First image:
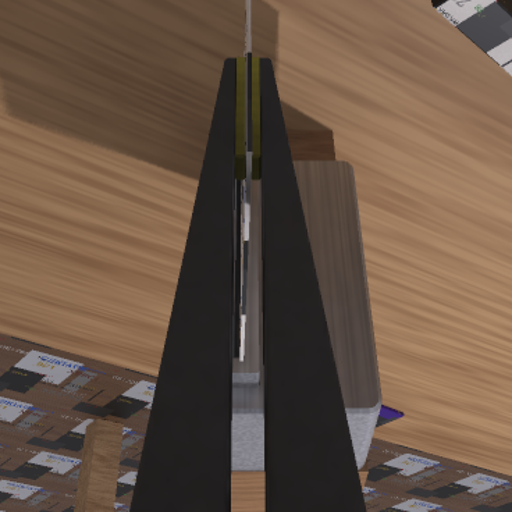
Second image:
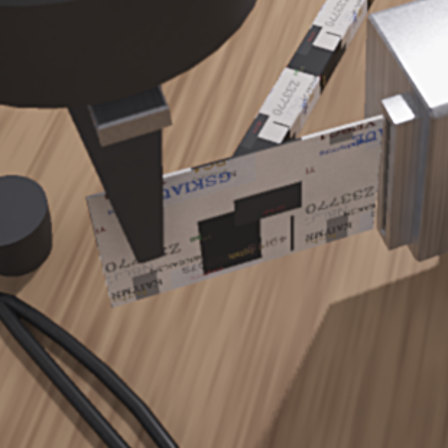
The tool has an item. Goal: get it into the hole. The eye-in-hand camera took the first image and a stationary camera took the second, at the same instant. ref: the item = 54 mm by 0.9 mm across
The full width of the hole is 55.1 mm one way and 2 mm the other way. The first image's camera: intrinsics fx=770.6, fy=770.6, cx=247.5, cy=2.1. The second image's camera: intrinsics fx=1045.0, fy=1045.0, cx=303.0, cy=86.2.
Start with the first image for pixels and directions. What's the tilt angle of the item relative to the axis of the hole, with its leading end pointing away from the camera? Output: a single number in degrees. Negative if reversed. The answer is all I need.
2
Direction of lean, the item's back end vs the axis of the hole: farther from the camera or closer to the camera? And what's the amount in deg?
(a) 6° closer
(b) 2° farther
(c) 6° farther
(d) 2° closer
d
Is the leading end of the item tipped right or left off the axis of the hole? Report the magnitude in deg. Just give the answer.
1° left
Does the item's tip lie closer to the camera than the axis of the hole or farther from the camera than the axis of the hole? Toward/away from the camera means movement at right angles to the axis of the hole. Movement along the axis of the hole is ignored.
closer
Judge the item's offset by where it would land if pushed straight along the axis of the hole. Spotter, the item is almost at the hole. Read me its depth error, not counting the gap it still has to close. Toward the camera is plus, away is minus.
+2 mm
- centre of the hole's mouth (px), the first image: (239, 253)
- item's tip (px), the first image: (242, 257)
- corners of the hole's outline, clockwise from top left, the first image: (236, 171), (243, 171), (242, 353), (234, 353)
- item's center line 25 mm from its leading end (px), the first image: (243, 207)
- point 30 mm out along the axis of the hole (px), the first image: (238, 188)
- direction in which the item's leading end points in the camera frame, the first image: [-0.02, 0.73, 0.69]
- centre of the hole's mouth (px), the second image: (385, 180)
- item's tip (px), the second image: (377, 175)
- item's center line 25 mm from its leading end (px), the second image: (300, 197)
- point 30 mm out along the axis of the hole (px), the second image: (293, 210)
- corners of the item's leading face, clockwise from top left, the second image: (382, 118), (383, 120), (374, 226), (372, 224)
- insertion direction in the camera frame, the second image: [0.93, -0.28, 0.23]
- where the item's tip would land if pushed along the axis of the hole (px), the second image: (384, 173)
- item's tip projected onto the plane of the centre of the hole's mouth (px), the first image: (242, 261)
